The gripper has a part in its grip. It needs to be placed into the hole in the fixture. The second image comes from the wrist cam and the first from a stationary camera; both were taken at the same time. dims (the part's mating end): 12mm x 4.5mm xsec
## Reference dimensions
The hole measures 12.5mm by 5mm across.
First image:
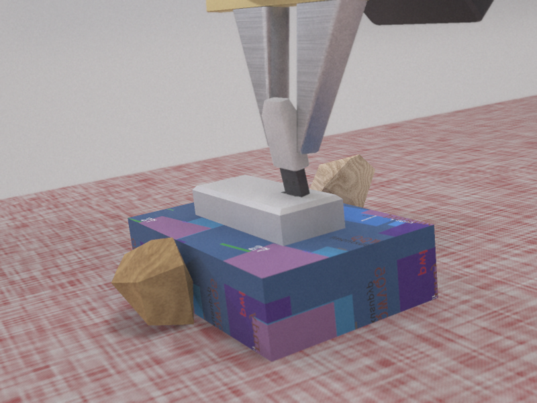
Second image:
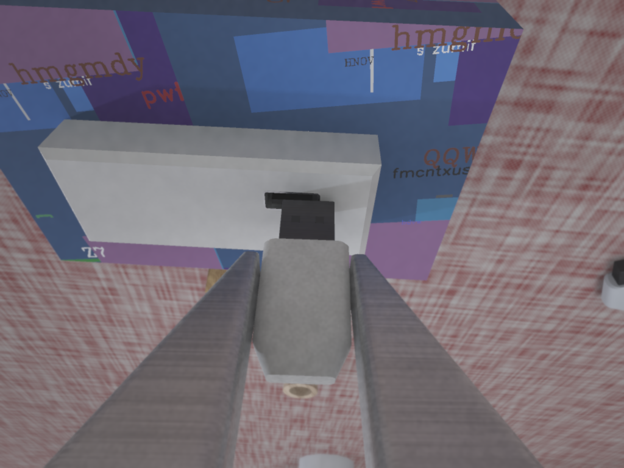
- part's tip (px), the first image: [297, 193]
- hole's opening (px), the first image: [293, 193]
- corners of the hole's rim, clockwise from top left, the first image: [280, 192], [290, 190], [306, 194], [296, 196]
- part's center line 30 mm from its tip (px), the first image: [281, 123]
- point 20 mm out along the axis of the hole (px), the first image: [288, 145]
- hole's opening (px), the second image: [291, 201]
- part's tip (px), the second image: [308, 206]
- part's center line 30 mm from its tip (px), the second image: [302, 327]
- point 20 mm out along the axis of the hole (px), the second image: [283, 267]
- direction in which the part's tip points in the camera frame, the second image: [0.03, -0.81, 0.58]
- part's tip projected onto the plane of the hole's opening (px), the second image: [308, 204]
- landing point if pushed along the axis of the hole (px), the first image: [297, 194]
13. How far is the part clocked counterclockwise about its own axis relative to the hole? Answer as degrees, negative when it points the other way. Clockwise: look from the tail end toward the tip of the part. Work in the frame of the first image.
0
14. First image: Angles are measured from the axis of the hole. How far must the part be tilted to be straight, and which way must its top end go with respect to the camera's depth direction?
6 degrees, top end away from the camera
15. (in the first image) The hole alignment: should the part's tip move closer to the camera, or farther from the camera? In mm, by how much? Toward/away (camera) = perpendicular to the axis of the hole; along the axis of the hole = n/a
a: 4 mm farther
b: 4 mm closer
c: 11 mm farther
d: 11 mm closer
a
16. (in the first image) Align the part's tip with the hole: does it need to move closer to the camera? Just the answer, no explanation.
no
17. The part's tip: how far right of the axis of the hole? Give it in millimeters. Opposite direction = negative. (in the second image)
+4
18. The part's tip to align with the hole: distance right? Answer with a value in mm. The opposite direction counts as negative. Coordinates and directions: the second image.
-4
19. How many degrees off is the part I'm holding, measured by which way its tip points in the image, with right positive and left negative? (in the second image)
-2°
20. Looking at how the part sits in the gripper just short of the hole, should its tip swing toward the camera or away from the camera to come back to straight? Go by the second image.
Its tip should swing 9° away from the camera.
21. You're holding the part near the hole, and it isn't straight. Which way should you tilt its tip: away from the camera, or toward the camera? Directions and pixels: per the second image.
away
